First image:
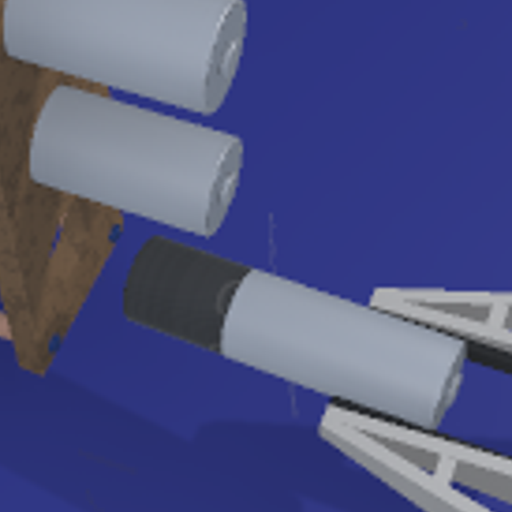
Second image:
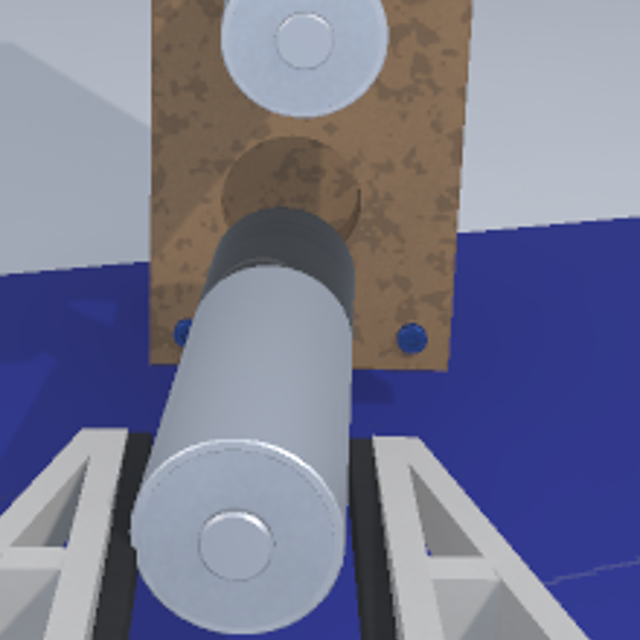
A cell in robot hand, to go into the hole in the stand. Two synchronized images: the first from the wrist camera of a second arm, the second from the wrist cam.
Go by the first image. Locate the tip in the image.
(143, 277)
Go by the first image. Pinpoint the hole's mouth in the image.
(70, 238)
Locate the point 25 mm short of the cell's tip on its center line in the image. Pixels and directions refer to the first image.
(254, 317)
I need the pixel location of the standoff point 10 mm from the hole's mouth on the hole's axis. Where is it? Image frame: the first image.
(115, 253)
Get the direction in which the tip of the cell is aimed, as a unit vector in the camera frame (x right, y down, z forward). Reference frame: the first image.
[-0.88, -0.33, 0.34]
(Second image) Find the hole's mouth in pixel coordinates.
(291, 201)
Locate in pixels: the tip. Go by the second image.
(282, 274)
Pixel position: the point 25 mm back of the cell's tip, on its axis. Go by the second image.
(269, 352)
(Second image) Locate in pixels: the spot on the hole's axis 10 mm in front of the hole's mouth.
(292, 230)
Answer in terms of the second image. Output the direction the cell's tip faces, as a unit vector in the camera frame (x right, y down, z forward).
[0.07, -0.22, 0.97]
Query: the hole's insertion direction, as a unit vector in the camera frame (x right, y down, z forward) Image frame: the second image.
[0.01, -0.30, 0.96]
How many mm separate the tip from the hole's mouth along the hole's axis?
16.5 mm
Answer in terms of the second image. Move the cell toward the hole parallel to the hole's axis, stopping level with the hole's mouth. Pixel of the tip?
(281, 224)
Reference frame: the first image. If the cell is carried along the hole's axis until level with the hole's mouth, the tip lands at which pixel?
(70, 253)
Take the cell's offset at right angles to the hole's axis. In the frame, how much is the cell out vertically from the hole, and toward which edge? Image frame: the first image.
2.8 mm, toward the bottom edge
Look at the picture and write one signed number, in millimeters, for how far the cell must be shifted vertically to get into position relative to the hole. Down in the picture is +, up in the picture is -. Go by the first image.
-2.8 mm
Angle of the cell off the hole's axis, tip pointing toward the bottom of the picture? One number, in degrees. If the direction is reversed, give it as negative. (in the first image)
-1
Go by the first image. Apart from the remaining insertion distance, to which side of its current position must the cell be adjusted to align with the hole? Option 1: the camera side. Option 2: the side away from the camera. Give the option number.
1
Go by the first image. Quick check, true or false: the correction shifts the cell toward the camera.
True
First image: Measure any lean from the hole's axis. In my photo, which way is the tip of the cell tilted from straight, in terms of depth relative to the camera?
Away from the camera
